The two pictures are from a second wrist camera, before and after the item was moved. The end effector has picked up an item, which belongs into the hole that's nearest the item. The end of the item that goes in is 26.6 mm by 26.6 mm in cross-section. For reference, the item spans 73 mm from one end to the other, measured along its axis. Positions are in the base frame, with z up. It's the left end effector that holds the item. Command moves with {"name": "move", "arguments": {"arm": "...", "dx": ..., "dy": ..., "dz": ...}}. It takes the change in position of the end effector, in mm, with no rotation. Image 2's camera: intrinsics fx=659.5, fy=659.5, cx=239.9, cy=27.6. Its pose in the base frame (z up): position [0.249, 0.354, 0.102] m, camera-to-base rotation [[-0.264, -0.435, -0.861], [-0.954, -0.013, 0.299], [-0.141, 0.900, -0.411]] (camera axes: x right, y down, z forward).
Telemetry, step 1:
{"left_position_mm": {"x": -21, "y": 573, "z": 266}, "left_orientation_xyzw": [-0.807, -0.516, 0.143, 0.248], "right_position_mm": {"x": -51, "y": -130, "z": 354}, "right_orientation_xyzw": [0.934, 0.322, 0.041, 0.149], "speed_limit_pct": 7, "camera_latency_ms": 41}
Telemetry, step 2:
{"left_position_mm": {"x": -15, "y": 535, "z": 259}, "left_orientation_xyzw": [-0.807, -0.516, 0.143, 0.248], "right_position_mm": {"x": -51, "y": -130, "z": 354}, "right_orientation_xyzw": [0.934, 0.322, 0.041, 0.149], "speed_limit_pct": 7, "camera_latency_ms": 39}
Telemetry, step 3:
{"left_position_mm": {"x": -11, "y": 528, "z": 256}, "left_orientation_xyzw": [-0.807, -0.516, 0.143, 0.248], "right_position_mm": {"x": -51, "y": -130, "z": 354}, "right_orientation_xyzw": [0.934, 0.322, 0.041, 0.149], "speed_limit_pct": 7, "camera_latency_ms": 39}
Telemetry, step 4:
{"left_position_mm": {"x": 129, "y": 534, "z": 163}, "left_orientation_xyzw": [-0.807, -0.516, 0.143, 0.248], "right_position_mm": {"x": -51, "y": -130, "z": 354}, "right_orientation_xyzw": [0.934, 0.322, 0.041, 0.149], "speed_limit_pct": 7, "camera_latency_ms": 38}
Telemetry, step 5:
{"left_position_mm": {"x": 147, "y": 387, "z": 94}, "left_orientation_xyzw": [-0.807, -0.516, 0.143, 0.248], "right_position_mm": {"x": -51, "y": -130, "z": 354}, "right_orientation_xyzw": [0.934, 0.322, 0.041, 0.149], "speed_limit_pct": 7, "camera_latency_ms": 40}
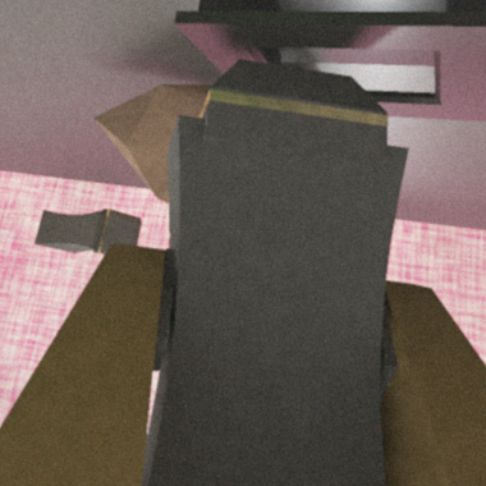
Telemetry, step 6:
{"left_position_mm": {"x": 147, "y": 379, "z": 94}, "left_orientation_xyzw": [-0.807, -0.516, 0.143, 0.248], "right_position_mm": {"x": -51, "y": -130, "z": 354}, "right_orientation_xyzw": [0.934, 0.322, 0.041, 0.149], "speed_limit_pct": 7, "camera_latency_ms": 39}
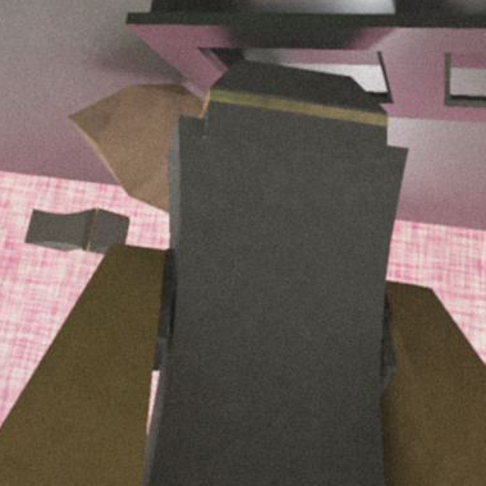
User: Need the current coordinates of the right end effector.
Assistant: {"x": -51, "y": -130, "z": 354}
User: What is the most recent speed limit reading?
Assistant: 7%
